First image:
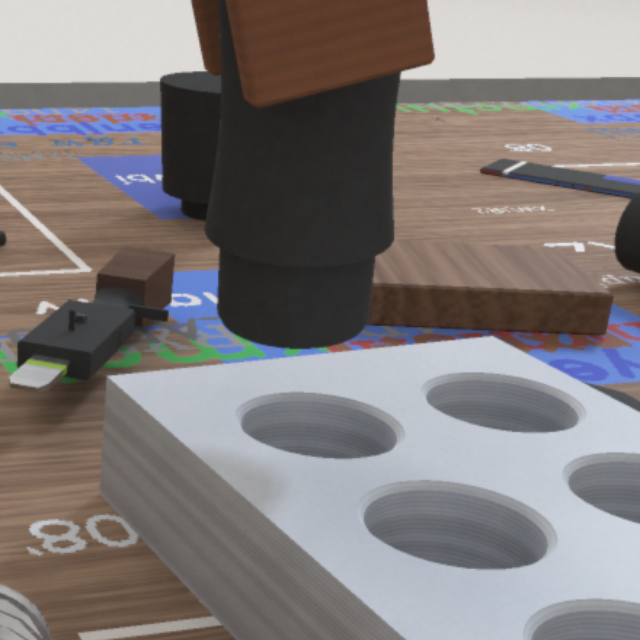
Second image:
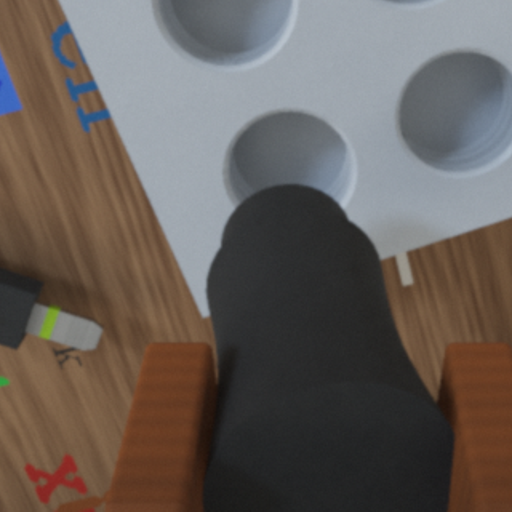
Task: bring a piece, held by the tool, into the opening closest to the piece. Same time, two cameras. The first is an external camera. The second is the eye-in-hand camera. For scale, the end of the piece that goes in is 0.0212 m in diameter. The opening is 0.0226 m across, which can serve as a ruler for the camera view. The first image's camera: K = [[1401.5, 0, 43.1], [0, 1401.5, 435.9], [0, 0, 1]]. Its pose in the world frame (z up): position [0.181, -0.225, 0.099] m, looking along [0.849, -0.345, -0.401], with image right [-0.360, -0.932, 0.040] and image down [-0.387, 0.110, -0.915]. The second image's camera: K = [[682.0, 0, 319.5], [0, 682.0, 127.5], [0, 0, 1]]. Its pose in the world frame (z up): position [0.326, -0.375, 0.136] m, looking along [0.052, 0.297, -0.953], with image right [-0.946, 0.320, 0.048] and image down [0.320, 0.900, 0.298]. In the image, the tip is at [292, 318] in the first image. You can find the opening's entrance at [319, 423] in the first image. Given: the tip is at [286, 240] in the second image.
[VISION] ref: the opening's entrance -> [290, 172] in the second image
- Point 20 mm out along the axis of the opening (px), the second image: [291, 219]
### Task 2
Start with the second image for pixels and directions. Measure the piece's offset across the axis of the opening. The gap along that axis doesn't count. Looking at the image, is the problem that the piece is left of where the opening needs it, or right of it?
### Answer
It's left of it.
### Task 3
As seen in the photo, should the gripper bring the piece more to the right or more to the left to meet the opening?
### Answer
It should bring it more to the right.
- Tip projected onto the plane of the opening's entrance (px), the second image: [286, 201]
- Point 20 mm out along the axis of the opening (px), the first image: [336, 292]
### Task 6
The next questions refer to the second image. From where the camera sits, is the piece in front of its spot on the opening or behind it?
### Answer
behind
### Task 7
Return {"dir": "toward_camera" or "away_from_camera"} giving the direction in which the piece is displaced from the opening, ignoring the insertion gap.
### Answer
{"dir": "away_from_camera"}
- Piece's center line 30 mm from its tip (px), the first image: [307, 108]
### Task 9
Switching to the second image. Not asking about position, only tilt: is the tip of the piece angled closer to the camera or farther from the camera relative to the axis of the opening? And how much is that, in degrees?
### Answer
Closer, 4 deg
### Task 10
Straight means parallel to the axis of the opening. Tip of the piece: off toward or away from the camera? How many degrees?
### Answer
Toward, 4°
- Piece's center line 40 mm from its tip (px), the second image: [323, 429]
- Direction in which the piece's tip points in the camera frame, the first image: [0.02, 0.87, 0.49]
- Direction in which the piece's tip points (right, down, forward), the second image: [-0.14, -0.36, 0.92]
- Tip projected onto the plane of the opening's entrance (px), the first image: [280, 420]
